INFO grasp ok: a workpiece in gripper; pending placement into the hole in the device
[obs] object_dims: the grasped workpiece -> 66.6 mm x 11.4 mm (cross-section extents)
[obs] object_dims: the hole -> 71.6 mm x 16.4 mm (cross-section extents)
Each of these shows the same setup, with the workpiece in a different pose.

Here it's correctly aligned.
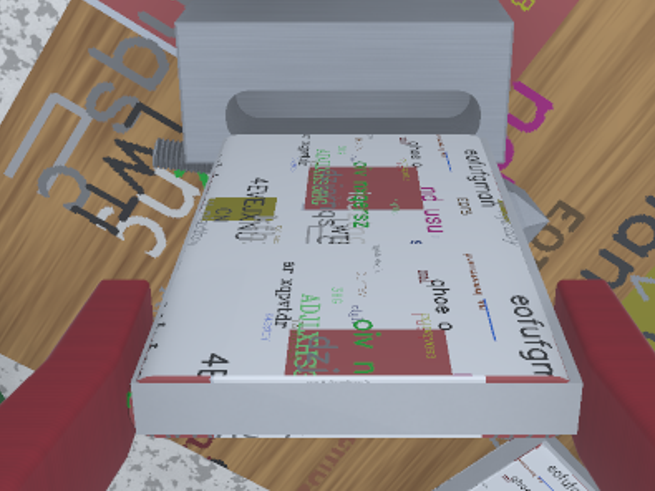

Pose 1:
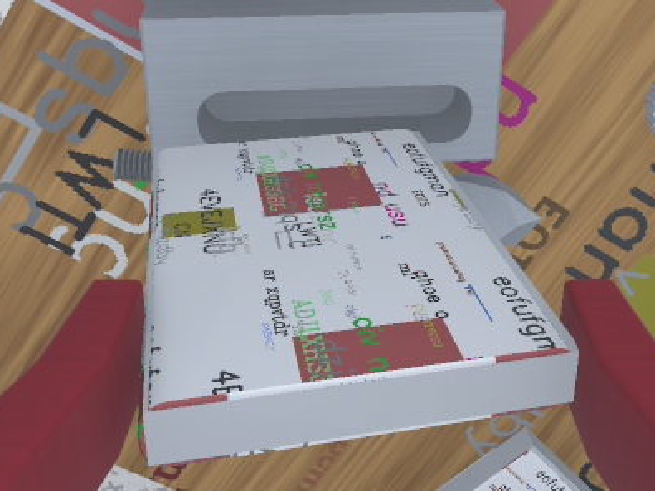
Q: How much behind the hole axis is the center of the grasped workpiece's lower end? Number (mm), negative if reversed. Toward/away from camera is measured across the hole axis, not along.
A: 5

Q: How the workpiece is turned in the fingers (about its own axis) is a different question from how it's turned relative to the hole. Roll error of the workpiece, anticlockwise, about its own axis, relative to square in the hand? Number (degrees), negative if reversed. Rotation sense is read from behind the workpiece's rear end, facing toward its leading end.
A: 0.0

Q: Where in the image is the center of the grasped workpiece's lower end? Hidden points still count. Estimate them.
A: [289, 158]

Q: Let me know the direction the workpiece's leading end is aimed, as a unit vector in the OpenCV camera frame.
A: [-0.20, -0.33, 0.92]

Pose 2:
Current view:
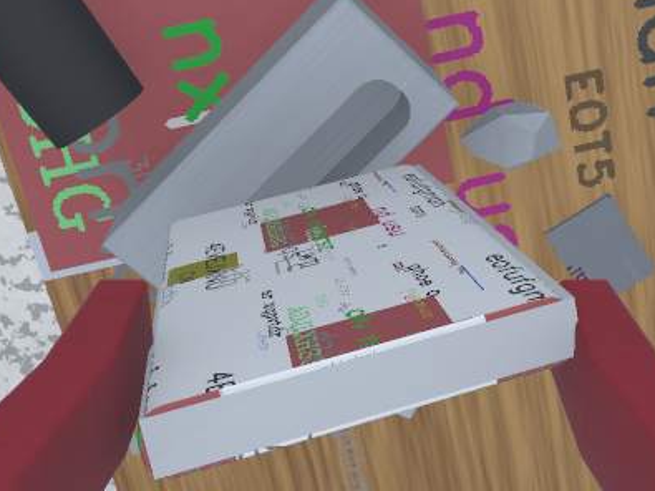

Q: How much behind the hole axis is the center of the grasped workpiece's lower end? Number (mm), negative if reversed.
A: 4

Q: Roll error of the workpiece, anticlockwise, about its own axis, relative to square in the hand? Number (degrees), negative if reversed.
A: 11.7

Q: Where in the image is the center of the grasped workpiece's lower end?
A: [298, 212]

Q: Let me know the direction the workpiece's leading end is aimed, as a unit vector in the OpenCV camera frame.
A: [-0.18, -0.14, 0.97]

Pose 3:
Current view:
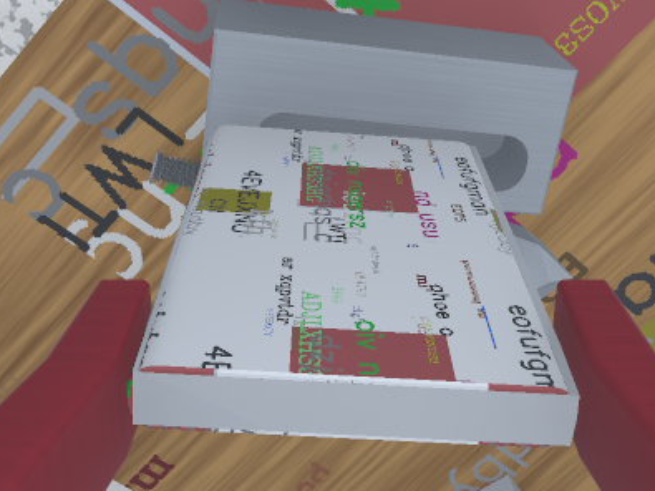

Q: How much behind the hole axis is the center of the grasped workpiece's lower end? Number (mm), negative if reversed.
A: -5

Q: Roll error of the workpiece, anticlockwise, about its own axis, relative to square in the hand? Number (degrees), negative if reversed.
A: -5.3

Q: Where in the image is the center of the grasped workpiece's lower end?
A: [342, 153]

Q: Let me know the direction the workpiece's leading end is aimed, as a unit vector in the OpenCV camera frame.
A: [-0.03, -0.34, 0.94]
